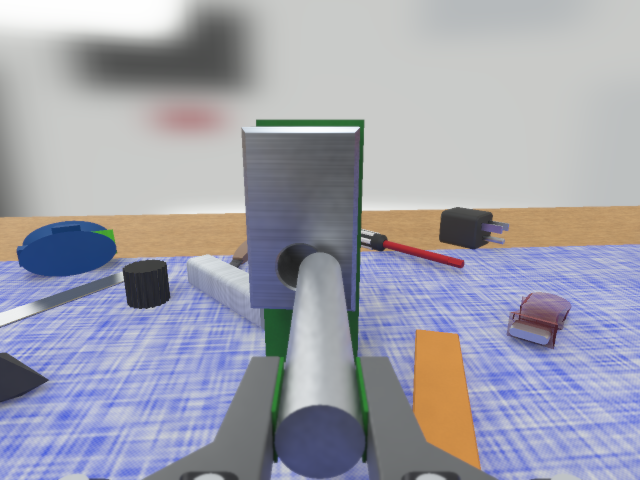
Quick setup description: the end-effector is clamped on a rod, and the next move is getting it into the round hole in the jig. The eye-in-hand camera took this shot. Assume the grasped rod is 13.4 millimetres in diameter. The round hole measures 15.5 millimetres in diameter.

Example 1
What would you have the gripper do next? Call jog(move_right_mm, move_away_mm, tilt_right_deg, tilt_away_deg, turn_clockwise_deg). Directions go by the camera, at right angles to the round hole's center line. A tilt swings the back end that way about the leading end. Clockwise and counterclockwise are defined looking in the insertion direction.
jog(-6.5, 2.0, -4, 1, 0)
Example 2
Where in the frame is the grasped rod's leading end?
(319,272)
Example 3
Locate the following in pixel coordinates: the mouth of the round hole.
(300,267)
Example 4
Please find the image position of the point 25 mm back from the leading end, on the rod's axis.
(319,307)
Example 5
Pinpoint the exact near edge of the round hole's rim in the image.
(306,245)
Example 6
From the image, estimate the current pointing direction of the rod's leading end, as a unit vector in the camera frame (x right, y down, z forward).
[0.00, -0.28, 0.96]
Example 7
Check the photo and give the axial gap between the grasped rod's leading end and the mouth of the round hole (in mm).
5.0
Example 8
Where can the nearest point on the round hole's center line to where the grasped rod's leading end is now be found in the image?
(298,273)
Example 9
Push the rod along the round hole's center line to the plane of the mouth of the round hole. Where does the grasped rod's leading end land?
(321,267)
